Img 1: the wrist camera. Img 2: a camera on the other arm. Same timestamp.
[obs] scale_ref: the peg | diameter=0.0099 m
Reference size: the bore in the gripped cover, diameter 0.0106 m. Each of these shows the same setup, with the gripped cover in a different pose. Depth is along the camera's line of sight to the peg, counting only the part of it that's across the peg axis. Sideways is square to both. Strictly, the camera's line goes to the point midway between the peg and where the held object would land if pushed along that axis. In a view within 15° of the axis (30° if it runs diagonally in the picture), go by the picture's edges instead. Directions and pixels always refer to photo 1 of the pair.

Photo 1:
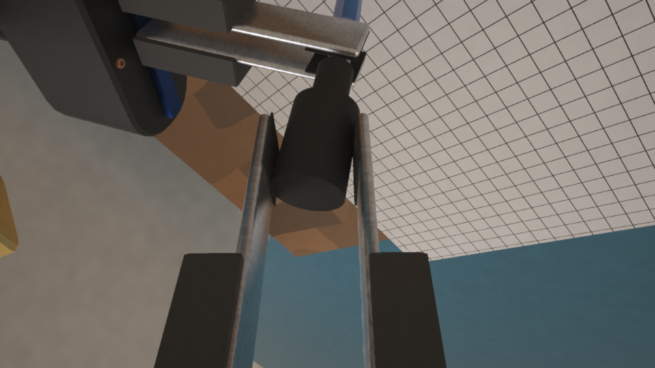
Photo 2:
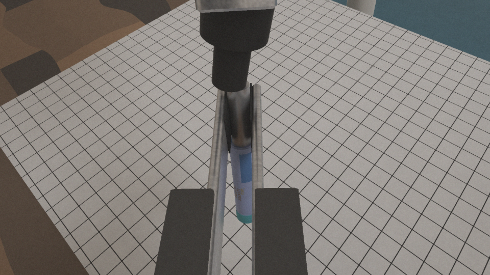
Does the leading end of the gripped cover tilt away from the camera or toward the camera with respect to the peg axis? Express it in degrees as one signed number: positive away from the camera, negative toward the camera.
-11
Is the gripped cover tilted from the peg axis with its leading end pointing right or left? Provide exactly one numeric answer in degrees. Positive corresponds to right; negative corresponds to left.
2
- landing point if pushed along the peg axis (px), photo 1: (336, 67)
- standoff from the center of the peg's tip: 1.4 mm

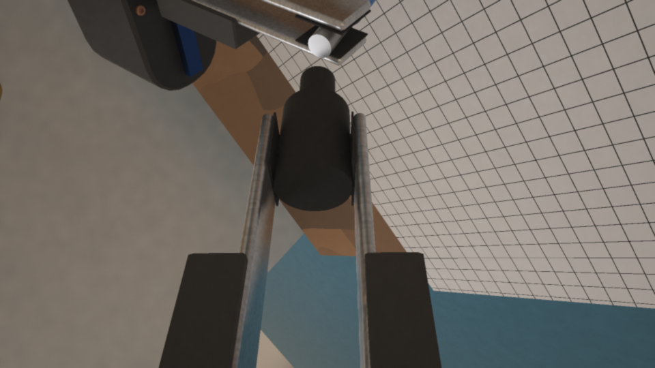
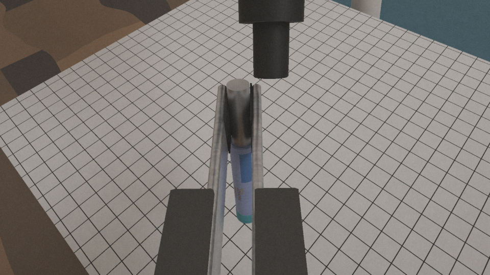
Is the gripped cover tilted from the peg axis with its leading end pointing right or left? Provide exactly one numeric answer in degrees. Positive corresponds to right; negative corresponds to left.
-20
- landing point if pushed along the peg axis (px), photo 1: (320, 76)
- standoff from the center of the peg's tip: 2.8 mm
